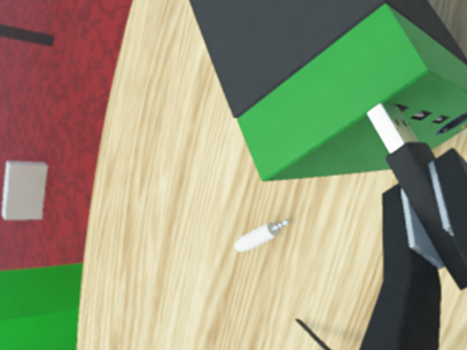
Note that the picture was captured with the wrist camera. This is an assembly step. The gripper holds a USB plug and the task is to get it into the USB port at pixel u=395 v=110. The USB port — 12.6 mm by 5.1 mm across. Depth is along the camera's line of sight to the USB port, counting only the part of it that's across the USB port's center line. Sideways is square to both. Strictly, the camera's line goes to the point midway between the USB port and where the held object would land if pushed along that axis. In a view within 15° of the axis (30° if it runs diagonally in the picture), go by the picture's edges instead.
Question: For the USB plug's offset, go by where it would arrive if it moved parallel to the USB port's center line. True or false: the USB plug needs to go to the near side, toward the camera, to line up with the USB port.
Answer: False
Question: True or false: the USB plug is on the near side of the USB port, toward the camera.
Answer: True
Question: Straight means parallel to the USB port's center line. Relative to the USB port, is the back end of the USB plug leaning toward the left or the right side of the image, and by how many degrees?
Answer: Toward the right side, 2 degrees
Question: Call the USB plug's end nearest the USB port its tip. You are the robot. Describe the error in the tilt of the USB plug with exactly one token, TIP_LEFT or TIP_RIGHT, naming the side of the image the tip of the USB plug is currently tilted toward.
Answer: TIP_LEFT
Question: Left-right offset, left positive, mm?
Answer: 2.8 mm
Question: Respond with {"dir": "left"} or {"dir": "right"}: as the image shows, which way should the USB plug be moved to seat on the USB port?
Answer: {"dir": "right"}
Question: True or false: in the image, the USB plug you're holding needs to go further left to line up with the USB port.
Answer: False
